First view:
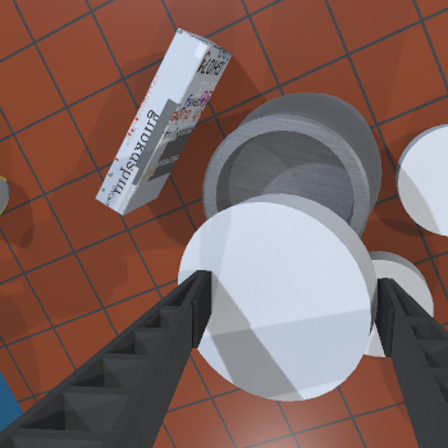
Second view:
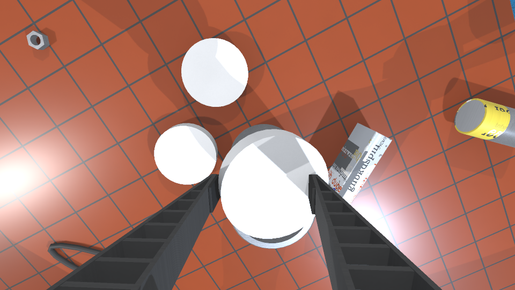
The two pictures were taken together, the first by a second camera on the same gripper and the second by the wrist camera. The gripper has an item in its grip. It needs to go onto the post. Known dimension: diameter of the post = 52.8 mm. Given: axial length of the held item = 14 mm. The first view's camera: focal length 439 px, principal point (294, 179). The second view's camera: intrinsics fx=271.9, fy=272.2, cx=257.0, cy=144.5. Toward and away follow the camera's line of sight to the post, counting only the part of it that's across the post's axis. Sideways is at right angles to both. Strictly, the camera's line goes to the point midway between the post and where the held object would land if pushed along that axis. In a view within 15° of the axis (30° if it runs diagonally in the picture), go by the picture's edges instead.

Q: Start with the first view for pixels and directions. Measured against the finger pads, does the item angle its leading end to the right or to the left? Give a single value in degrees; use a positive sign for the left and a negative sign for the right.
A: -18
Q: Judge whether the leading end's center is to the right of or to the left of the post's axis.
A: right
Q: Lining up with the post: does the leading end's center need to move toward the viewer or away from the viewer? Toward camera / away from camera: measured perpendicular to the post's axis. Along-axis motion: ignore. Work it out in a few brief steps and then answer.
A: The first view: leading end at (284, 285), post at (283, 200)
The second view: leading end at (269, 179), post at (273, 212)
Let g be the gap along the axis, d the offset away from the first view's camera, and s the offset to the right in the first view
s ≈ 11.4 mm
In the first view it looks 21.3 mm out along the axis: 0.28 g + 0.95 d - 0.14 s = 21.3
In the second view it looks -17.7 mm out along the axis: 0.5 g - 0.75 d - 0.44 s = -17.7
Solving: g = 7.5 mm, d = 21.9 mm
Final answer: toward
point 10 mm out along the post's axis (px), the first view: (278, 208)
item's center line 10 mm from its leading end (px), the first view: (271, 298)
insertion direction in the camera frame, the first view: [0.13, -0.19, 0.97]
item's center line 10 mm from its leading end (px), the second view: (275, 186)
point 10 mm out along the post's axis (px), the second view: (274, 221)
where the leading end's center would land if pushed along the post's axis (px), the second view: (268, 174)
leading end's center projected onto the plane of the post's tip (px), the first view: (287, 275)
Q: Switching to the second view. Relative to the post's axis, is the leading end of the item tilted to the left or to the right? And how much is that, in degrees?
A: left, 11°
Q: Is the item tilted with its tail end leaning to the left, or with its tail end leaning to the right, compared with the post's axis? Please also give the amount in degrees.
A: right, 11°
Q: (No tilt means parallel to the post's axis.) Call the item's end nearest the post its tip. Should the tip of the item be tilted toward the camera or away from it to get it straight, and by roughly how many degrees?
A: Away from the camera, 3°
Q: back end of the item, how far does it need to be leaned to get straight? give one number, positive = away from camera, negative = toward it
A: -3°
